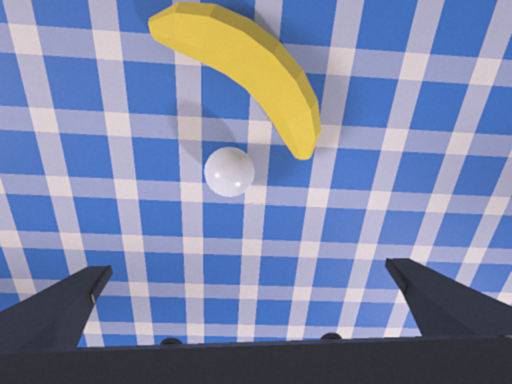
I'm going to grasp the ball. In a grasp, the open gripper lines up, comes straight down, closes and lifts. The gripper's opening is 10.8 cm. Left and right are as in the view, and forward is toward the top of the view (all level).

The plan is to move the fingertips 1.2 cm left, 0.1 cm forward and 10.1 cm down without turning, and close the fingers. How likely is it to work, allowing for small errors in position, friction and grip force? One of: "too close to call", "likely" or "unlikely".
likely

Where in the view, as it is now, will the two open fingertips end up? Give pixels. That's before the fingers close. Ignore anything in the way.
[153, 173] and [307, 171]

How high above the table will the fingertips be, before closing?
1.8 cm

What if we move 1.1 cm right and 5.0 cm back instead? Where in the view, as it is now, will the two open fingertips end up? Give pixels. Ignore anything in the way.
[159, 355] and [389, 347]

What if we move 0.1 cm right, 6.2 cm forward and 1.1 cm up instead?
[53, 113] and [446, 108]

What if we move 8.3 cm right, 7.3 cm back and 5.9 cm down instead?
[292, 296] and [448, 291]

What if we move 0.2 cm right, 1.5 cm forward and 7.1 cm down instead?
[159, 170] and [342, 166]

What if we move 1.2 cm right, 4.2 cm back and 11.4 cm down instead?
[195, 217] and [330, 214]

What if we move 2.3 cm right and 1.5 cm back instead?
[176, 297] and [432, 290]

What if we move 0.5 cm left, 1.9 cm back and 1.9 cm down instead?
[126, 274] and [352, 268]
